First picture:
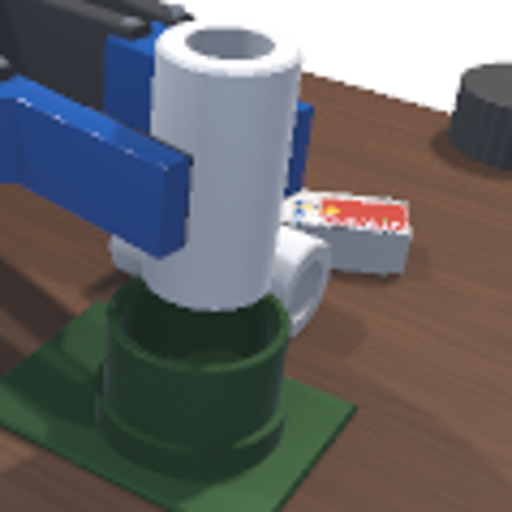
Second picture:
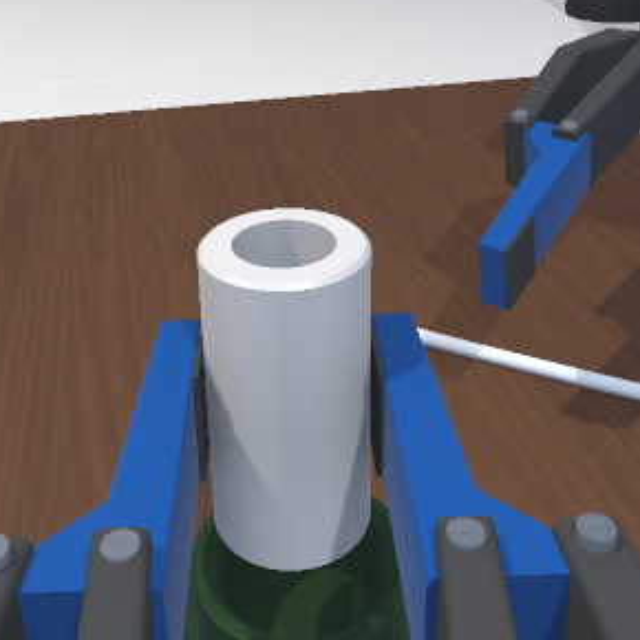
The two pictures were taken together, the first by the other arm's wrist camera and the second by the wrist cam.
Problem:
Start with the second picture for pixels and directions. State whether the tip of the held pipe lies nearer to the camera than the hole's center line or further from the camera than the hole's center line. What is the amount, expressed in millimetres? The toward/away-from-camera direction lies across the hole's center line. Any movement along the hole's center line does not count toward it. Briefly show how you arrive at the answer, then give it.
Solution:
The second picture: tip at [292, 507], hole at [301, 553]
The first picture: tip at [206, 273], hole at [198, 314]
Let g be the gap along the axis, d the offset away from the second picture's camera, and s the offset to the right in the second picture
s ≈ -1.5 mm
In the second picture it looks 7.3 mm out along the axis: 0.71 g + 0.71 d = 7.3
In the first picture it looks 9.1 mm out along the axis: 0.82 g - 0.38 d - 0.43 s = 9.1
Solving: g = 10.3 mm, d = 0.0 mm
Final answer: 0.0 mm
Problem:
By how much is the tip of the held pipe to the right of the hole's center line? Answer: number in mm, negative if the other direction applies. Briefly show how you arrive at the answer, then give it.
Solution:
Tip at [292, 507], hole at [301, 553]
Gap along the axis ≈ 10.3 mm
Pushed straight in, it lands at [293, 553]
Its miss has a component of 8.4 px to the left
Scale that way ≈ 5.48 px/mm
Offset = 8.4 / 5.48 = 1.5 mm
Final answer: -1.5
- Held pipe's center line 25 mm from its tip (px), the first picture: [216, 171]
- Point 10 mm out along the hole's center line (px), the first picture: [201, 277]
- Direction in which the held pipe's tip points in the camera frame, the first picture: [-0.01, 0.83, 0.56]
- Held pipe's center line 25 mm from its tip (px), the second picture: [288, 388]
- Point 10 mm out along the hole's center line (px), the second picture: [300, 508]
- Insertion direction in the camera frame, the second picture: [0.03, 0.95, 0.31]
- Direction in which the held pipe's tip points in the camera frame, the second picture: [0.03, 0.95, 0.31]
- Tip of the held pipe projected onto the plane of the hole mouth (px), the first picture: [202, 312]
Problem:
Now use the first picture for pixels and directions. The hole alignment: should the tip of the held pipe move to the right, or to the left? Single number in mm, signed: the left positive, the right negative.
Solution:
+1.0
